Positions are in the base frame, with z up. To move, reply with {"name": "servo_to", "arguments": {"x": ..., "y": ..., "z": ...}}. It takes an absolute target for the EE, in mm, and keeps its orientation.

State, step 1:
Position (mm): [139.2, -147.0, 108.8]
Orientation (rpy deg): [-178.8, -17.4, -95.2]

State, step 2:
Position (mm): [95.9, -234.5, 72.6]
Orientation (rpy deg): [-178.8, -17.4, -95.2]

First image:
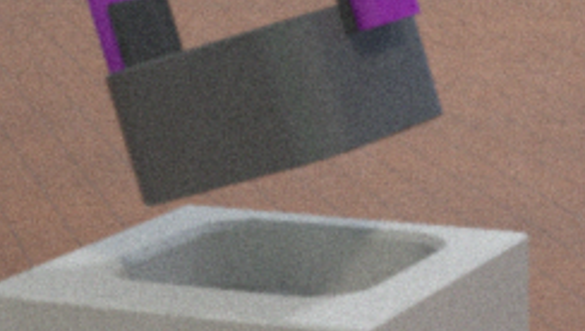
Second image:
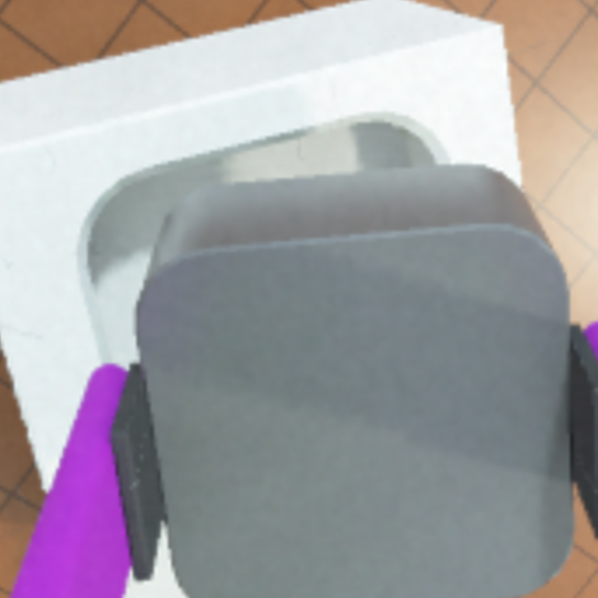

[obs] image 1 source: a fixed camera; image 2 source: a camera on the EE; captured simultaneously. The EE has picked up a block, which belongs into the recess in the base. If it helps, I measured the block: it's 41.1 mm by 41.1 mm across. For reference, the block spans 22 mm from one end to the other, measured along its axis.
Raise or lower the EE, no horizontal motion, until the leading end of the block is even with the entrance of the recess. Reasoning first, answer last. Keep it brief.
Now at [95.9, -234.5, 72.6]
Move by [0.0, 0.0, -15.6]
x: 95.9 + 0.0 = 95.9
y: -234.5 + 0.0 = -234.5
z: 72.6 - 15.6 = 57.0
Final answer: {"name": "servo_to", "arguments": {"x": 95.9, "y": -234.5, "z": 57.0}}
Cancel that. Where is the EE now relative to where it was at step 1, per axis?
[-43.3, -87.5, -36.2]
